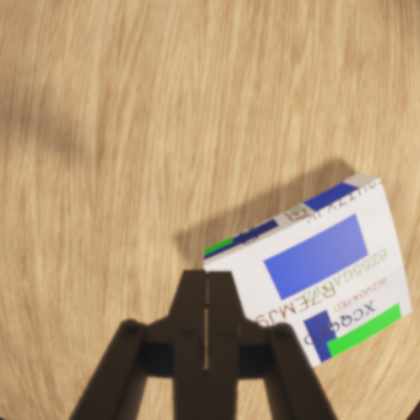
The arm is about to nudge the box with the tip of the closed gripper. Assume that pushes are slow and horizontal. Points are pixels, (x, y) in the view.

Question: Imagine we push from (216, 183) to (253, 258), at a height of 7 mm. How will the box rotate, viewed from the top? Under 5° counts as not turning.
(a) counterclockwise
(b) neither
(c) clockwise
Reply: a

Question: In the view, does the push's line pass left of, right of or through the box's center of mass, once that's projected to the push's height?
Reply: Left of it

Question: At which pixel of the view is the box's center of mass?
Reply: (319, 287)

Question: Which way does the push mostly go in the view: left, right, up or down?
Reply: down
